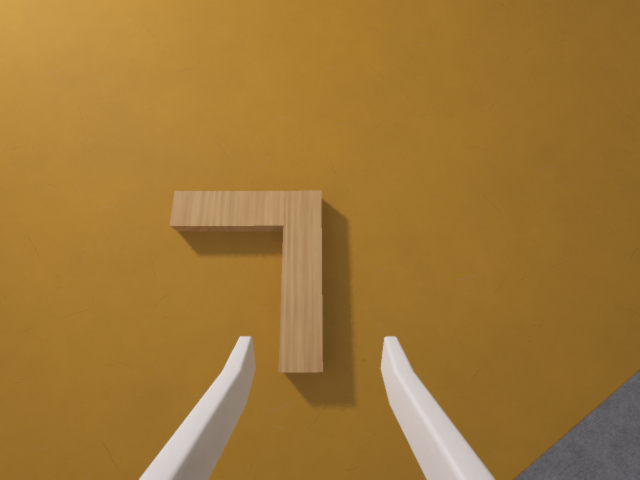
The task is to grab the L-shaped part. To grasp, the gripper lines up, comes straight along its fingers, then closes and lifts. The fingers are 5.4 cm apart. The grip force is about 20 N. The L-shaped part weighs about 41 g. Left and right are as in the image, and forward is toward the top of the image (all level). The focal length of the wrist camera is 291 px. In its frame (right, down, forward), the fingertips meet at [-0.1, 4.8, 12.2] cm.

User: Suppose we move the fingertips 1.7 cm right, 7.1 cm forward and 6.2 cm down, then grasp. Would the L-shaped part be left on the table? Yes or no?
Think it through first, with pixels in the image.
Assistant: Open fingertips: [304, 237] and [381, 237]
Their height above the table: 1.3 cm
Way in: a finger hits the L-shaped part at [302, 252].
Answer: Yes

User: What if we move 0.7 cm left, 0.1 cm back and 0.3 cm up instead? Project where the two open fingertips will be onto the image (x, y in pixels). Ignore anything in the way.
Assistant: [235, 357] and [367, 358]

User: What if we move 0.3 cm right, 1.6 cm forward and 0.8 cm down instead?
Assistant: [266, 315] and [383, 315]

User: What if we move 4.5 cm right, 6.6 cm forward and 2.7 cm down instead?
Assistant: [349, 226] and [442, 226]

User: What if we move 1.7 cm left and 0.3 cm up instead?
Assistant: [210, 354] and [341, 354]
